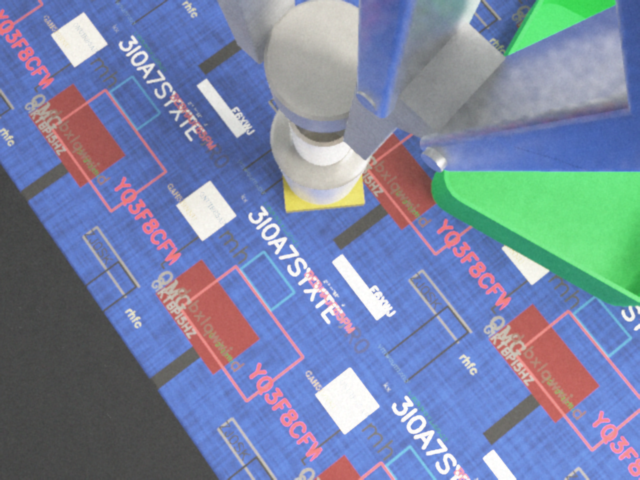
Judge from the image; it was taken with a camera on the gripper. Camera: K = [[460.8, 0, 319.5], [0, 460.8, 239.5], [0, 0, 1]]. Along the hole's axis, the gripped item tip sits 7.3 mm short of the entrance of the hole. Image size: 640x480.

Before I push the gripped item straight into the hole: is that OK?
Yes. It's lined up and straight, so push it straight in.
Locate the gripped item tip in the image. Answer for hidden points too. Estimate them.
(323,104)
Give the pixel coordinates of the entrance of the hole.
(323,110)
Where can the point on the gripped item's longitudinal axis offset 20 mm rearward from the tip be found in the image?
(324,85)
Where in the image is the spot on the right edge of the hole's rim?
(356,111)
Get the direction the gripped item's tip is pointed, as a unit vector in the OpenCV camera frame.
[0.00, 0.00, 1.00]
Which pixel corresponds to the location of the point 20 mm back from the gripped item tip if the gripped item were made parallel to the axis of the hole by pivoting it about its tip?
(324,85)
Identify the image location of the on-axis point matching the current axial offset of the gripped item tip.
(324,104)
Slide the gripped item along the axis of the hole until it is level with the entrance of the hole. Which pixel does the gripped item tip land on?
(323,110)
